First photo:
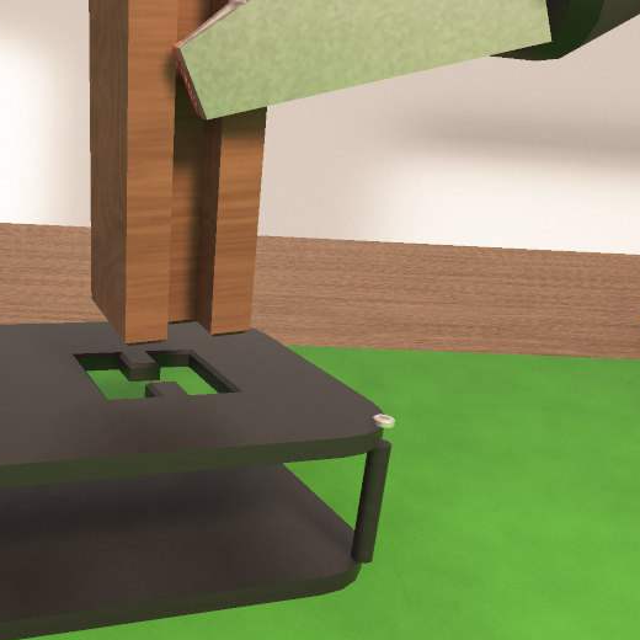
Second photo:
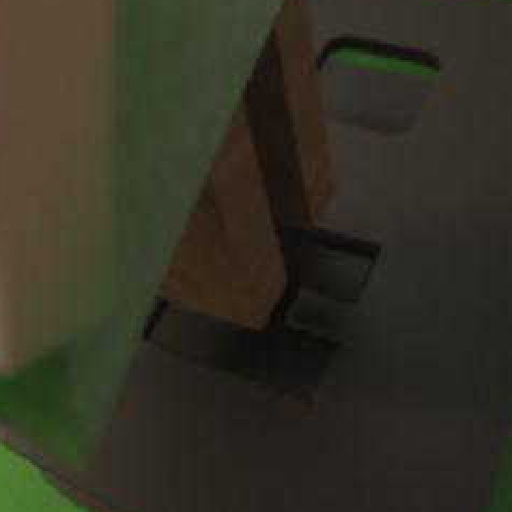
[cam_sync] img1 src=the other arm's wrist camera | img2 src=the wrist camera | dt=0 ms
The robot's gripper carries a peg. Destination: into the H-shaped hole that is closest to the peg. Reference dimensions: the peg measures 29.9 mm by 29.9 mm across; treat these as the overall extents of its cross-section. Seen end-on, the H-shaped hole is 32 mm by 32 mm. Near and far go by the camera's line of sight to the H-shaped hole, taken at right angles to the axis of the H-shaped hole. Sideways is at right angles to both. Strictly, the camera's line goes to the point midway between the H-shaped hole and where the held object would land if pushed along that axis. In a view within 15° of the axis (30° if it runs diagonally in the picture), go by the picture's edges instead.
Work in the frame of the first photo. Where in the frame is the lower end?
[167, 318]
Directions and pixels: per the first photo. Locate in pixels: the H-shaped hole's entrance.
[153, 372]
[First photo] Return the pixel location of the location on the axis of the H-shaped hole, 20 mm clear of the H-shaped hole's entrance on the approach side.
[158, 294]
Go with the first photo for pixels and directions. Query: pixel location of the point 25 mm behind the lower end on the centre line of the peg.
[170, 216]
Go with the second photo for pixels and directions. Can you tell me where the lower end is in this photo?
[218, 238]
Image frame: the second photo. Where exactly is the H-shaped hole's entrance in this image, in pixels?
[259, 292]
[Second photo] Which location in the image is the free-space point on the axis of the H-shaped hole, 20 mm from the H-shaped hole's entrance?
[242, 226]
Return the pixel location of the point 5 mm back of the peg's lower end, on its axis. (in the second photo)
[211, 217]
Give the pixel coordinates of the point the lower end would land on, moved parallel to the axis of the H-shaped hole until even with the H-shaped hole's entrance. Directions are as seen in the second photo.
[233, 287]
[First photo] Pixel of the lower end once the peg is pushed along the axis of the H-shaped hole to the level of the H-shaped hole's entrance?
[162, 378]
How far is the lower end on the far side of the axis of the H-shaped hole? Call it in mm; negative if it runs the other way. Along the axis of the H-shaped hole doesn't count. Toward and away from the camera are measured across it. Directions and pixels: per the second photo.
2
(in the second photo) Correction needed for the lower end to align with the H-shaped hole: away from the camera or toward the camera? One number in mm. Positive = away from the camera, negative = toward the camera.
-2
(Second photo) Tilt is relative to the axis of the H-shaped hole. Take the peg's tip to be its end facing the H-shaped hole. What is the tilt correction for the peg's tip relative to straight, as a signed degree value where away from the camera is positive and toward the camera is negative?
+7°
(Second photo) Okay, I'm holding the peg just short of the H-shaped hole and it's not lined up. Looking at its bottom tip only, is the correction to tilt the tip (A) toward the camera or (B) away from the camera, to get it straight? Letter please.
B
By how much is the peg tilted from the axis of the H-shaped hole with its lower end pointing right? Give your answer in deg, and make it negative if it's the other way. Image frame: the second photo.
1
